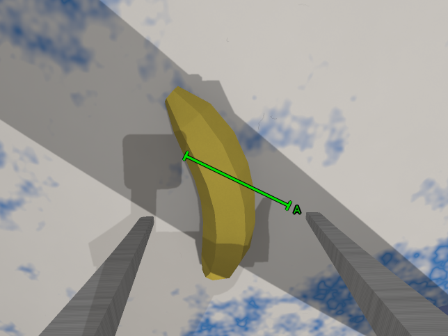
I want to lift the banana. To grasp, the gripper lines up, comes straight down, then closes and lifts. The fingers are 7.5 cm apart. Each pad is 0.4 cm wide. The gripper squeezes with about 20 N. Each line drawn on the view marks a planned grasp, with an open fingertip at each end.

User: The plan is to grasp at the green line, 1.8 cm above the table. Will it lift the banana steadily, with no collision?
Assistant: No
